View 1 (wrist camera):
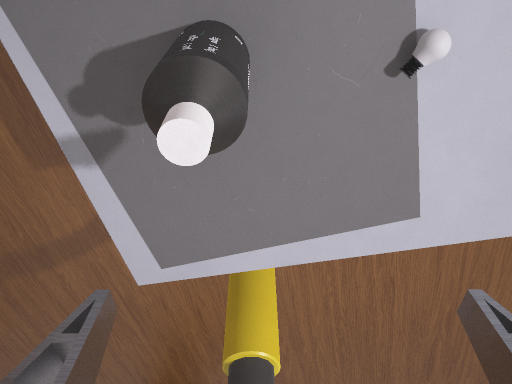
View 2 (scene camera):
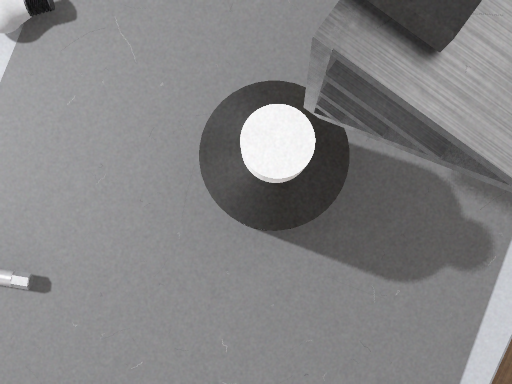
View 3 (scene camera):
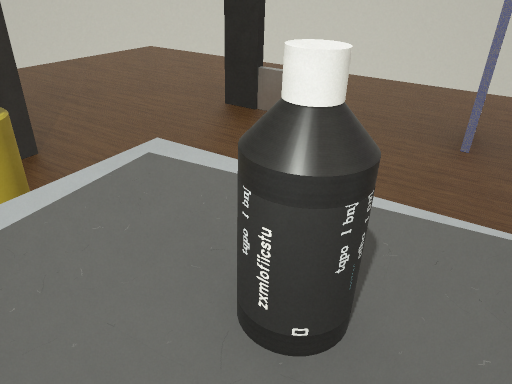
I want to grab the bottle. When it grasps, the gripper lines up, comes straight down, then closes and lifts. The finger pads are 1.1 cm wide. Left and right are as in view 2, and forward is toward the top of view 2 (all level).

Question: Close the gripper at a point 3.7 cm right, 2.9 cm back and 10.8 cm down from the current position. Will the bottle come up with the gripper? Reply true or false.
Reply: true
